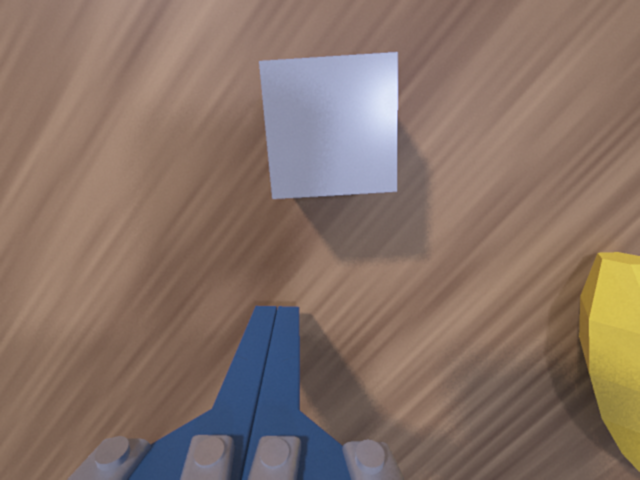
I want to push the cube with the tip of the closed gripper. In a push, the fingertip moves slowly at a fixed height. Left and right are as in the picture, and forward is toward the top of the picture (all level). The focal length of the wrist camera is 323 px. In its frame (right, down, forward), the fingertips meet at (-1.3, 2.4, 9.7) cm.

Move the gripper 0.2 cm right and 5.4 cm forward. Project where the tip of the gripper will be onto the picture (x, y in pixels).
(279, 131)

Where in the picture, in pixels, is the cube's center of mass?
(329, 133)

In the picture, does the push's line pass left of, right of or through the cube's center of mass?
Left of it

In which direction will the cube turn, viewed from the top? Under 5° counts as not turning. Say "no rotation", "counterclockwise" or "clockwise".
clockwise
